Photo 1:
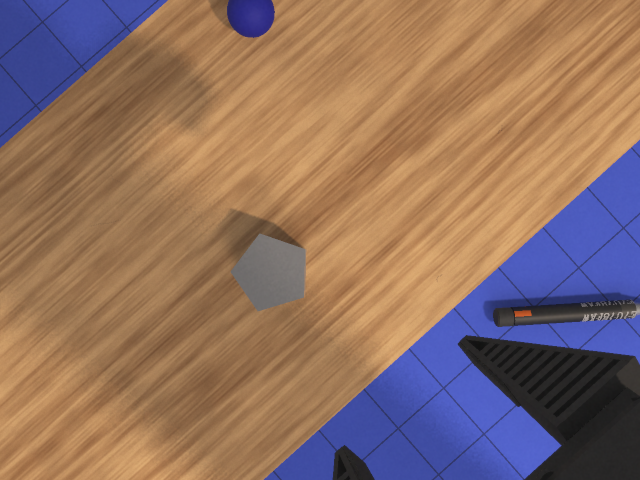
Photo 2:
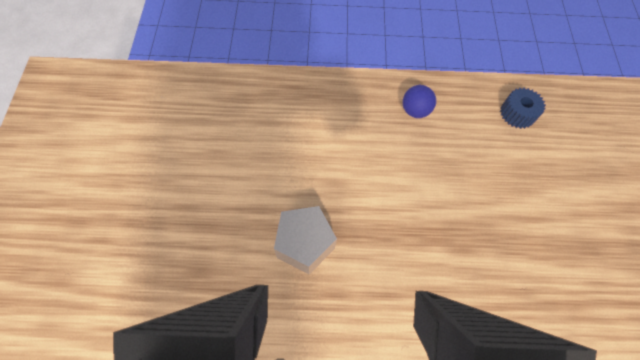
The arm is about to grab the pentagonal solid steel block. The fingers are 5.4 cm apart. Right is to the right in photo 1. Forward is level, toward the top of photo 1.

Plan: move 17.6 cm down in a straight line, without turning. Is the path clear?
Yes.
